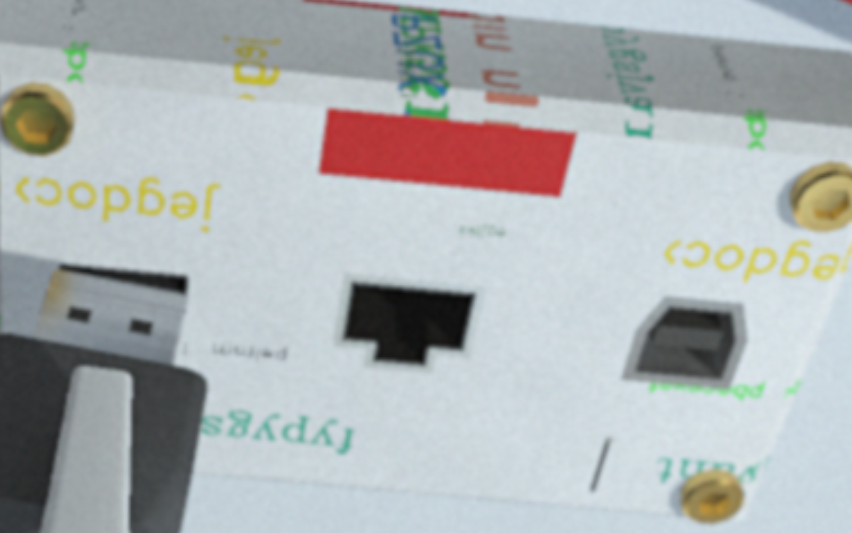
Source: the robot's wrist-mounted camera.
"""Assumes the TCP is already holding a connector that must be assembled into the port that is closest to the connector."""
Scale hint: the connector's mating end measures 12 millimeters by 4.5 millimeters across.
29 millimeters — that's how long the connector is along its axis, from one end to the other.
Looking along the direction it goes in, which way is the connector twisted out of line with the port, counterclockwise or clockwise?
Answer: It's twisted 5° clockwise out of line.

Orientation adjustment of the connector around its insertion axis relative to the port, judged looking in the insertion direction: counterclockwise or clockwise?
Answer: counterclockwise

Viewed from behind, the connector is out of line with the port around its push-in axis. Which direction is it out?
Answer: Clockwise

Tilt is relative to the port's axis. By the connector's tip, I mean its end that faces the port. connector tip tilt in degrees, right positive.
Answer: 3

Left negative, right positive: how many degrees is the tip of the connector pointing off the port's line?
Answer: 3°

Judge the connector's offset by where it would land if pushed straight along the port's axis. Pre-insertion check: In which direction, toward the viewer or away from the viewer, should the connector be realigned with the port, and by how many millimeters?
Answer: Away from the viewer, 5.2 mm

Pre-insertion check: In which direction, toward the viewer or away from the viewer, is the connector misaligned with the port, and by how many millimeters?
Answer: Toward the viewer, 5.2 mm

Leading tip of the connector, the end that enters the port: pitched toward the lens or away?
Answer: Toward the lens

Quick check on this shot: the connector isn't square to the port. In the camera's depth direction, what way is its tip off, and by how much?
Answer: Toward the camera, 3°
